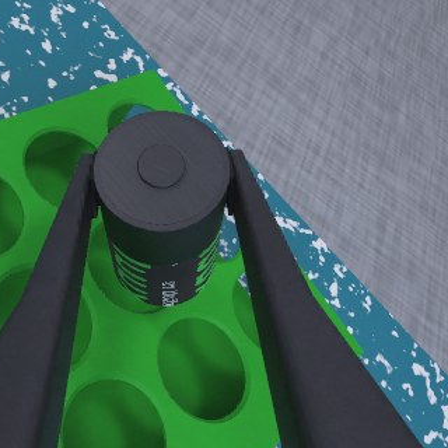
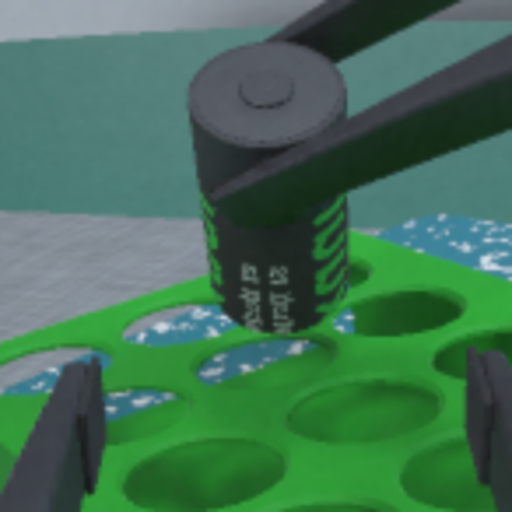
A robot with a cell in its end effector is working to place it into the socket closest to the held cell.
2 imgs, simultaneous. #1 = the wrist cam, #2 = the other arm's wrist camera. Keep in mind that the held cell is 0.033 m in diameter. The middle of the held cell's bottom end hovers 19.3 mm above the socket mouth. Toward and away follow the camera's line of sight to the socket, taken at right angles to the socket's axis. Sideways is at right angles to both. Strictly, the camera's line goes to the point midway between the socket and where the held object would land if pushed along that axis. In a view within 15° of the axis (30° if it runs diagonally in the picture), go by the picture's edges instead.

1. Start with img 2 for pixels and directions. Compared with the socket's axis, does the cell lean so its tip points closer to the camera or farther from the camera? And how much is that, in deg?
Farther, 31°
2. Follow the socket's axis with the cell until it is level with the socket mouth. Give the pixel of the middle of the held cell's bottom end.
[289, 355]
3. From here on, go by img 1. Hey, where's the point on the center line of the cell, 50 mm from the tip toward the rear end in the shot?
[161, 187]
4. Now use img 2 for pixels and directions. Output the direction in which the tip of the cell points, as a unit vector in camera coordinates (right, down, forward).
[0.10, 0.58, 0.81]
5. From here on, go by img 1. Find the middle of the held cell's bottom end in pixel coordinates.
[163, 256]
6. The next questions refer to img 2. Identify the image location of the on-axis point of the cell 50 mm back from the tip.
[269, 129]
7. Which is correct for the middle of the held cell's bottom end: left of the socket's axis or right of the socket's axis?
Right
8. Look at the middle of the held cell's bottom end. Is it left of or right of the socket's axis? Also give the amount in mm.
Right, 6 mm
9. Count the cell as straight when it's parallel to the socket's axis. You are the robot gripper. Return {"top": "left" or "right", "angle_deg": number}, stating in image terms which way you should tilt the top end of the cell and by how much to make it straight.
{"top": "left", "angle_deg": 2}
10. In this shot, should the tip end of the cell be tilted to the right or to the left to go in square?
It should be tilted to the right.
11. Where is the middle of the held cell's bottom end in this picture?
[279, 281]
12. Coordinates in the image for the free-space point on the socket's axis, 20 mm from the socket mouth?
[253, 281]
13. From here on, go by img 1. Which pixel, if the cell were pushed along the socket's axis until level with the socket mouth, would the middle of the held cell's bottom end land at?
[135, 279]
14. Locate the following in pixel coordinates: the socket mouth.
[135, 262]
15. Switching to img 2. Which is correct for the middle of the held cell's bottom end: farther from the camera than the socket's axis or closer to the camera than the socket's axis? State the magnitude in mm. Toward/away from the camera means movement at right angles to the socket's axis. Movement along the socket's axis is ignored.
Closer, 1 mm
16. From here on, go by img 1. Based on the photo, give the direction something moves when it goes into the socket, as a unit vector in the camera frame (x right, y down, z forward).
[-0.43, 0.51, 0.74]
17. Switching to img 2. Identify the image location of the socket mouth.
[264, 357]
